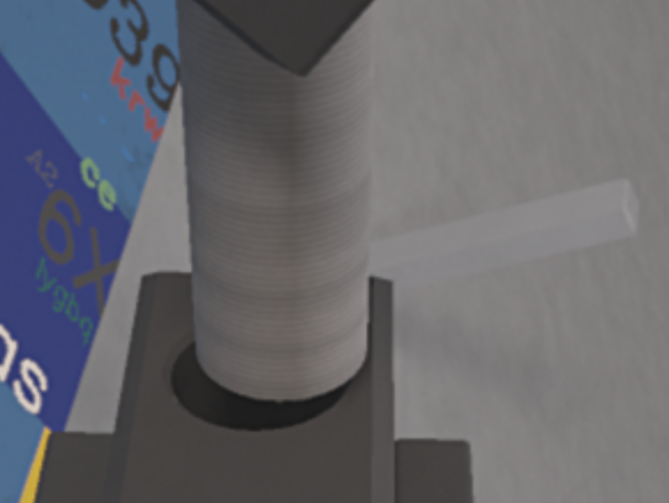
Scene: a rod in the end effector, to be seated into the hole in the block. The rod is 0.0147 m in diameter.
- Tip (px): (281, 358)
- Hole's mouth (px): (257, 369)
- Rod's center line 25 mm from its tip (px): (277, 104)
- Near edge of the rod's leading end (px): (283, 402)
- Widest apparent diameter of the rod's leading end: 135 px
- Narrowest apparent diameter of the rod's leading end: 83 px
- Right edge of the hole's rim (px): (344, 367)
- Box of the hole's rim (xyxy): [170, 316, 344, 425]
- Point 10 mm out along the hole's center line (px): (255, 275)
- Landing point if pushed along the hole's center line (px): (281, 373)
